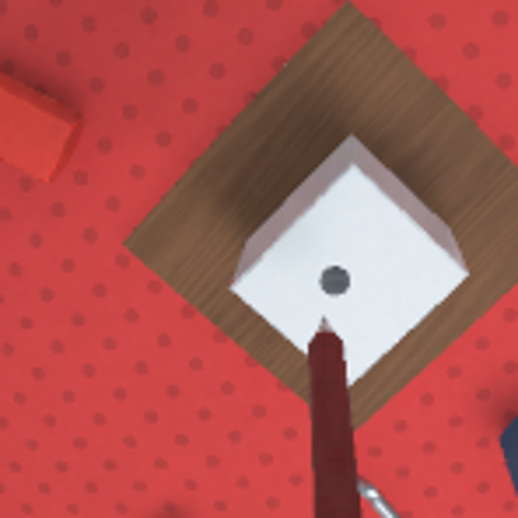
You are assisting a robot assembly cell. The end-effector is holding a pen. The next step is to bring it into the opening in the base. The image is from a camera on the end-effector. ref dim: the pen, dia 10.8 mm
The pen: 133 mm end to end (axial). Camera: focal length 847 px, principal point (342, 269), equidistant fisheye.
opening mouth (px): (334, 281)
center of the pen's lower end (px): (324, 318)
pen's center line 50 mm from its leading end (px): (330, 402)
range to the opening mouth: 30.5 cm
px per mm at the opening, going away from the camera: 2.6
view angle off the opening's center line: 20°
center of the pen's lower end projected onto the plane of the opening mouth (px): (326, 283)
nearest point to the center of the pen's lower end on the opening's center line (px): (334, 315)
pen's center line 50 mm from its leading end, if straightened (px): (320, 388)
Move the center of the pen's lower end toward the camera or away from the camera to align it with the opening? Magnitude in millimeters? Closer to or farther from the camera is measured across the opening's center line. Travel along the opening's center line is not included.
toward, 1 mm
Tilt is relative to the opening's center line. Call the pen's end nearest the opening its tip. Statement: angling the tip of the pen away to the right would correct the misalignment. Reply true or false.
true
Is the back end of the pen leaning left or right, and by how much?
Right, 3°
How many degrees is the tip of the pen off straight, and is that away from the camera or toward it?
5°, toward the camera
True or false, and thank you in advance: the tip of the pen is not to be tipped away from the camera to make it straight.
False
